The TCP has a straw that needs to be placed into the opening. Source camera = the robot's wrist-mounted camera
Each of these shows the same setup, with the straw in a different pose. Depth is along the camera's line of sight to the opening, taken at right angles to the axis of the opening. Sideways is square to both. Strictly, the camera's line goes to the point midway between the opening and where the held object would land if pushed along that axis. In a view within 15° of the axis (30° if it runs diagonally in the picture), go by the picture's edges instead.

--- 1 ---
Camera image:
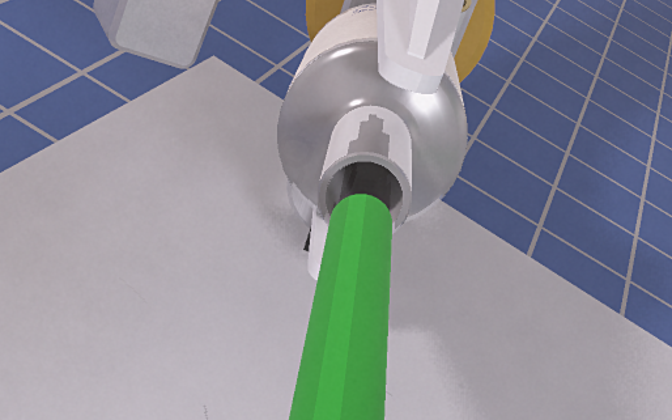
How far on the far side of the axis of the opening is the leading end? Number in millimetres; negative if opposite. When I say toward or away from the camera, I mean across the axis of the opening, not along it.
0
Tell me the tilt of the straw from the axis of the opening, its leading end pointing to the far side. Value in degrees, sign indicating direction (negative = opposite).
0
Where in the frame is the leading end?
(360, 224)
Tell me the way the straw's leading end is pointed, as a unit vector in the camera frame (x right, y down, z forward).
[0.09, -0.48, 0.87]

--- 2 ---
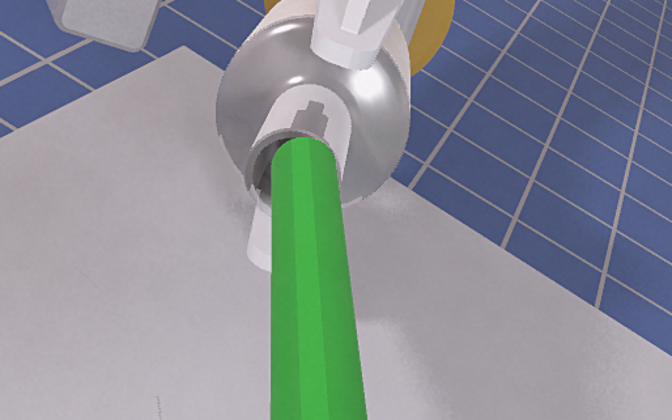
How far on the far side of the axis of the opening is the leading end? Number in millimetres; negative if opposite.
-5
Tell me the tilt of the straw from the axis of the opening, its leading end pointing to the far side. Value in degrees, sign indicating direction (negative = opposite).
-5
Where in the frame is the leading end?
(303, 167)
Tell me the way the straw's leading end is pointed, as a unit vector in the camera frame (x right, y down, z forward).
[-0.03, -0.59, 0.80]

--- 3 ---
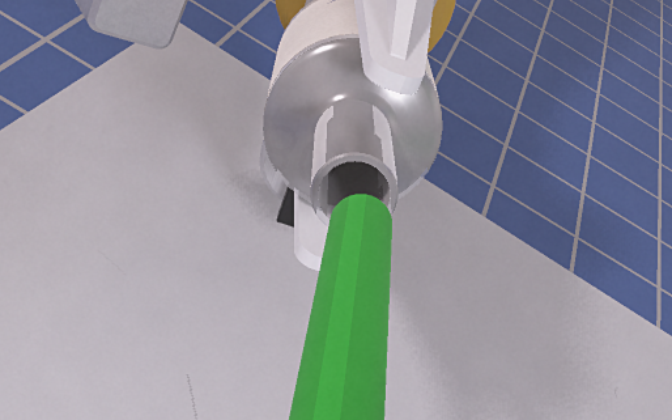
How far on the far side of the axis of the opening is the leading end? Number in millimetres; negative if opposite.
-5
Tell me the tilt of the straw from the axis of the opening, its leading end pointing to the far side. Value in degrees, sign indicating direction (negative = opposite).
+4
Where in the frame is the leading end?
(360, 224)
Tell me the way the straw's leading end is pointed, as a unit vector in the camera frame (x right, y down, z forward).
[0.09, -0.48, 0.87]

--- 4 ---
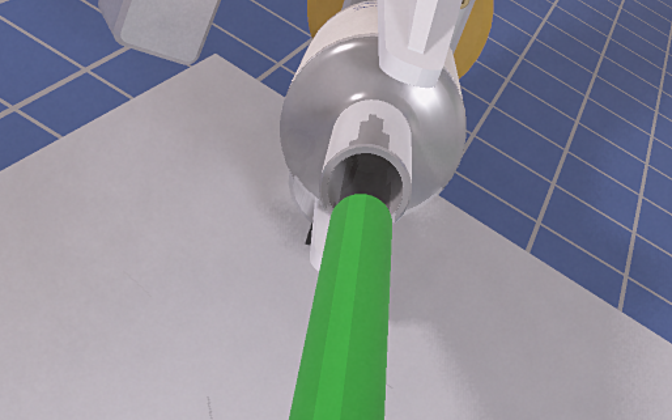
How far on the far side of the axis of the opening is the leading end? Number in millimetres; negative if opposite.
0
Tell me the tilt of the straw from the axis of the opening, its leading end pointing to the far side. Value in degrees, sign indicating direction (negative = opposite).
0
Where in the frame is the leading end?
(360, 224)
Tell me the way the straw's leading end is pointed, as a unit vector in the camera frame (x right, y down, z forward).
[0.09, -0.48, 0.87]

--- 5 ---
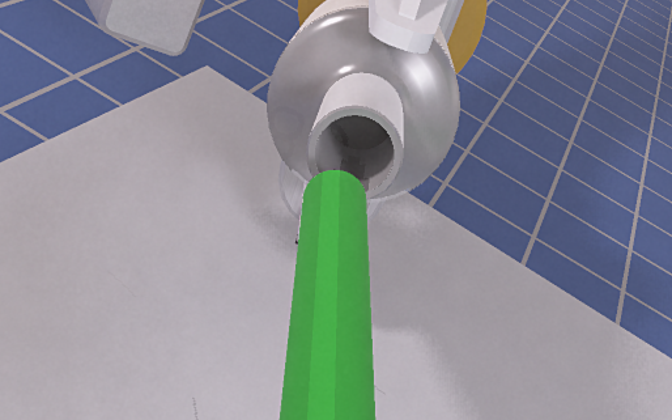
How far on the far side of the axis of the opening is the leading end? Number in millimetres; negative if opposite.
+4
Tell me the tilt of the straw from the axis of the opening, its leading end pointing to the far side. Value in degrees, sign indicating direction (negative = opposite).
-5
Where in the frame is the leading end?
(334, 200)
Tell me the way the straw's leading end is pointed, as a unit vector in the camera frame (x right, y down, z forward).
[0.03, -0.53, 0.85]

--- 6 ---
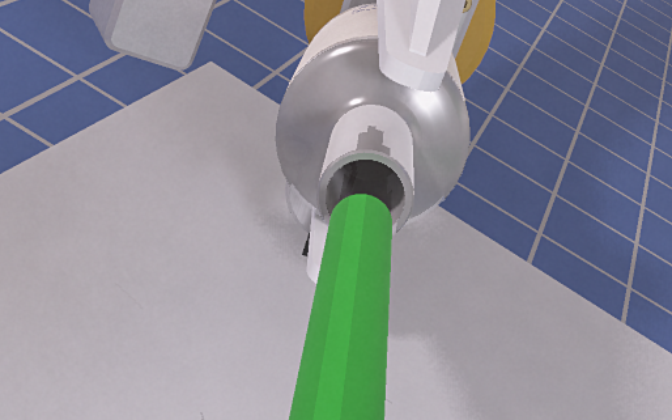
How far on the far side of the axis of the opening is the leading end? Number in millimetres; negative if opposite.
+2
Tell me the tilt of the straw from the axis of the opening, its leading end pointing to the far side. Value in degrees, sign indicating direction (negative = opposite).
-1
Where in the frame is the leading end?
(360, 224)
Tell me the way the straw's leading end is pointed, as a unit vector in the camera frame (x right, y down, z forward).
[0.09, -0.48, 0.87]

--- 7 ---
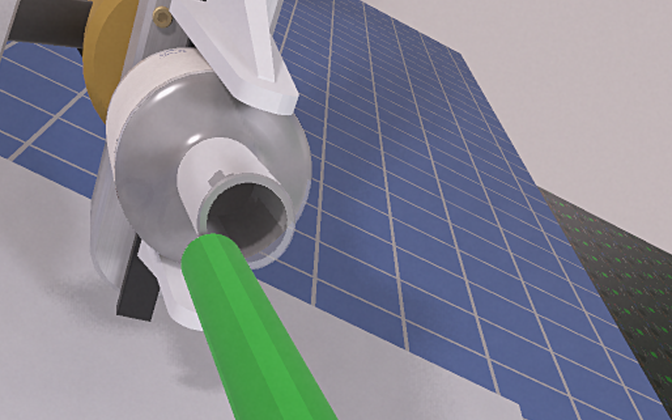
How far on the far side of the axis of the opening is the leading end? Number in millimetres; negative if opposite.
+3
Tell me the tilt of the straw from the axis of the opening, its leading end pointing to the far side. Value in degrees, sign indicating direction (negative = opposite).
0
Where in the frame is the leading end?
(212, 263)
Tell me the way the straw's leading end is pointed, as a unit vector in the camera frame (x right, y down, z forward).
[-0.24, -0.38, 0.89]

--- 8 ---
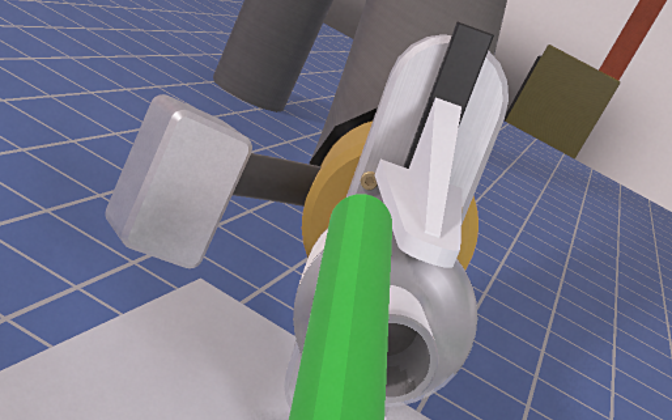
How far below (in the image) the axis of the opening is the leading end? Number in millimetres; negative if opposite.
-24
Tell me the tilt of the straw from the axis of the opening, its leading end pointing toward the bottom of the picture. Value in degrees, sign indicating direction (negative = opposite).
-15
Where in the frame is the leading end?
(360, 224)
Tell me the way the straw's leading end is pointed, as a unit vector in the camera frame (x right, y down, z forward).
[0.09, -0.48, 0.87]
